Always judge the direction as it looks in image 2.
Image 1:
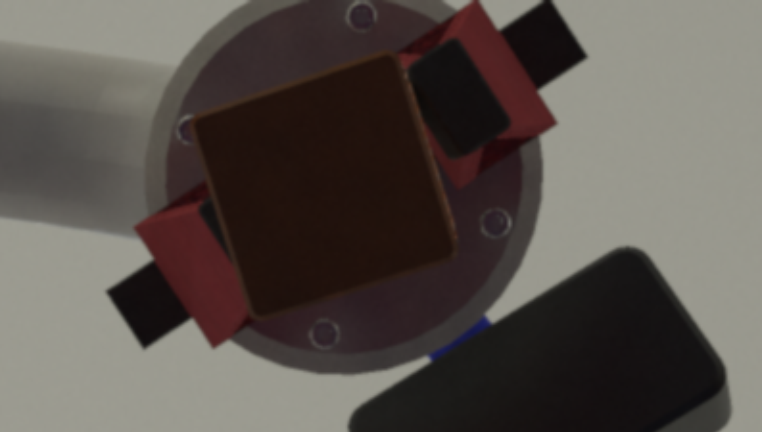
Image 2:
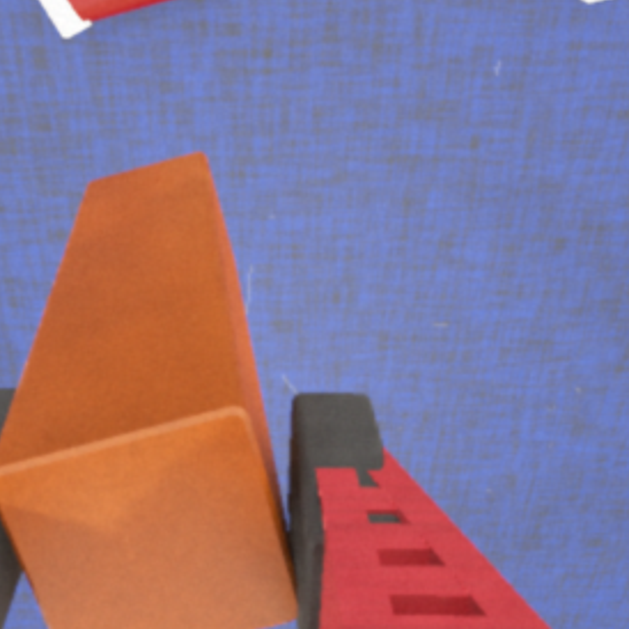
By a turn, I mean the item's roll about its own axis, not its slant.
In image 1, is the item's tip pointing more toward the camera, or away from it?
Toward

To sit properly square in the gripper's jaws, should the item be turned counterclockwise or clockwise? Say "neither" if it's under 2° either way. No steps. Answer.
Clockwise

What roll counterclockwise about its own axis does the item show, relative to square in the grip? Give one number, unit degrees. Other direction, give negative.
+15
